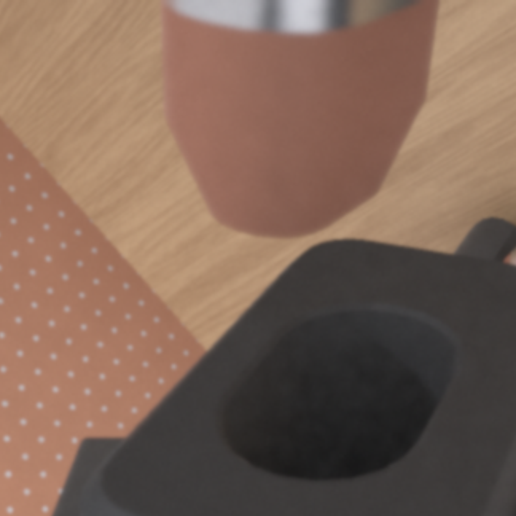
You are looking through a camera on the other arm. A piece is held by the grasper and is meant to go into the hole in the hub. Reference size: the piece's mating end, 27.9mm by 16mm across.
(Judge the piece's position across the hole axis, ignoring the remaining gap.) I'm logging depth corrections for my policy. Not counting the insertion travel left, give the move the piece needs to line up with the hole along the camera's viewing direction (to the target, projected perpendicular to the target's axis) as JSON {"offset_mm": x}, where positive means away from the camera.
{"offset_mm": -2}
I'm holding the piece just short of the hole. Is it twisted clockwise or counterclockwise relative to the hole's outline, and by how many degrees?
Clockwise, 8.6 degrees.
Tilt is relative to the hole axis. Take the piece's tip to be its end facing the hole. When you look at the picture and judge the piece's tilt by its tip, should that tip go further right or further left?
The tip should go further right.
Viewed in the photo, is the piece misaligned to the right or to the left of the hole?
Left
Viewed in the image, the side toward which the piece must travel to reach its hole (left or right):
Right
